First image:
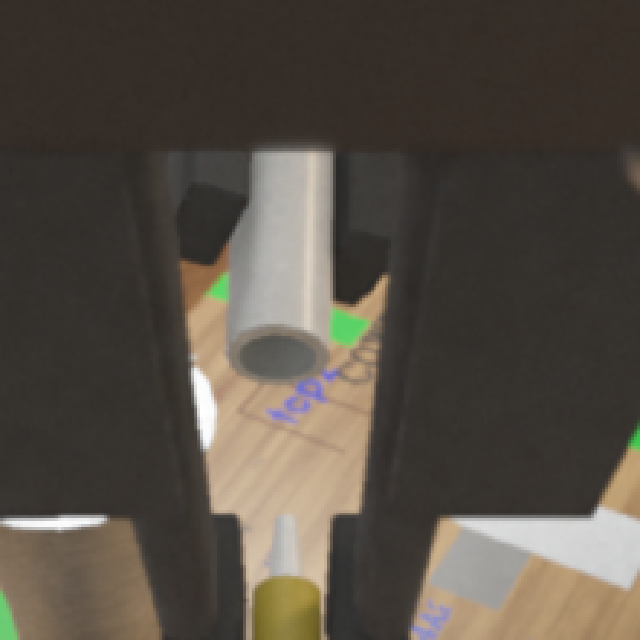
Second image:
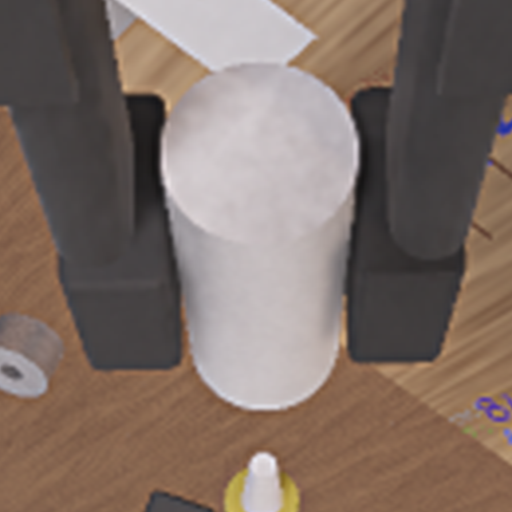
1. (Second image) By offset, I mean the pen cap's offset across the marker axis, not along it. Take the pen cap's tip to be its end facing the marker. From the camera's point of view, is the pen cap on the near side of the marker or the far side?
The far side.
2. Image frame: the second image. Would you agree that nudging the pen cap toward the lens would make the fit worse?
No
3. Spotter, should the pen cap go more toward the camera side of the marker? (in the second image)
Yes
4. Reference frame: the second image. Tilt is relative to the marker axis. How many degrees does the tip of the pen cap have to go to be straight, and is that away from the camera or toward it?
8.3°, toward the camera
